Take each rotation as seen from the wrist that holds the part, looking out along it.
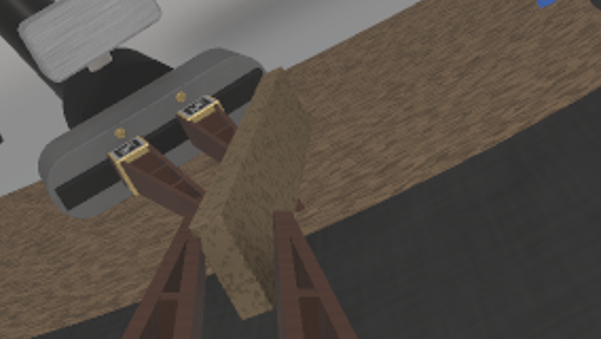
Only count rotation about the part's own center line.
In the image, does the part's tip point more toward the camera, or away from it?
Away
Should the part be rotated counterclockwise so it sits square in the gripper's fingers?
No
